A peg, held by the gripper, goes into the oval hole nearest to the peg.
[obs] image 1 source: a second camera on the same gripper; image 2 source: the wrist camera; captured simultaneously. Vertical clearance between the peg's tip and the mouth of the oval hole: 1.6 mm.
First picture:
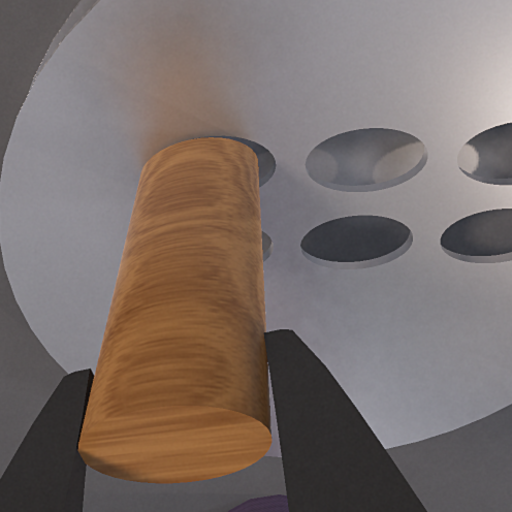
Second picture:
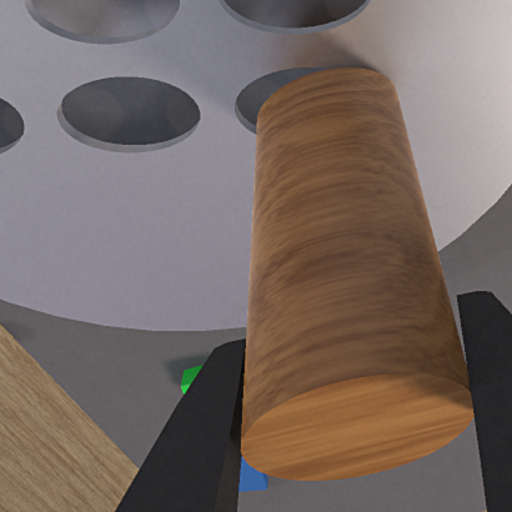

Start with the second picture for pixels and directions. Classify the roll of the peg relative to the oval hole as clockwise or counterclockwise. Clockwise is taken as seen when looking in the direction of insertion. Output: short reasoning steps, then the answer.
Across its tip, its midline runs from (259, 129) to (395, 90)
Matched to the oval hole, that would run from (255, 115) to (397, 103)
So it's rolled about 13° counterclockwise
Final answer: Counterclockwise

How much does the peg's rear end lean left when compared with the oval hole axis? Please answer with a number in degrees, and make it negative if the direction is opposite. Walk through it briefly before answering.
Tip at (326, 109)
50 mm back along its center line: (337, 219)
If it were straight, that would be at (320, 218)
The difference has a component of 16.9 px right
At about 4.48 px/mm, that's 16.9 / 4.48 = 3.8 mm
Its rear end leans asin(3.8 / 50) = 4° that way, so its tip points left
Final answer: -4

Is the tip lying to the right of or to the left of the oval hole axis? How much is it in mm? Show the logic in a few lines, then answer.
Tip at (326, 109), oval hole at (306, 107)
Gap along the axis ≈ 1.6 mm
Pushed straight in, it lands at (327, 106)
Its miss has a component of 20.2 px right
Scale that way ≈ 3.62 px/mm
Offset = 20.2 / 3.62 = 5.6 mm
Final answer: Right, 5.6 mm

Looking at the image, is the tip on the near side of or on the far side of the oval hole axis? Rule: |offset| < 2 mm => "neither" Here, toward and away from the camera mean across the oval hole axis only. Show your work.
The second picture: tip at (326, 109), oval hole at (306, 107)
The first picture: tip at (198, 171), oval hole at (215, 168)
Let g be the gap along the axis, d the offset away from the second picture's camera, and s the offset to the right in the second picture
s ≈ 5.6 mm
In the second picture it looks 0.2 mm out along the axis: 0.49 g + 0.87 d - 0.02 s = 0.2
In the first picture it looks 0.3 mm out along the axis: 0.52 g - 0.84 d - 0.17 s = 0.3
Solving: g = 1.6 mm, d = -0.5 mm
Final answer: neither
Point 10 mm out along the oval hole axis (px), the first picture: (216, 184)
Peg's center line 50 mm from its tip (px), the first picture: (189, 266)
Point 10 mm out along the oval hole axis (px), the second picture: (304, 125)
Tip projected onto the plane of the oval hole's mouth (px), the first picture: (198, 168)
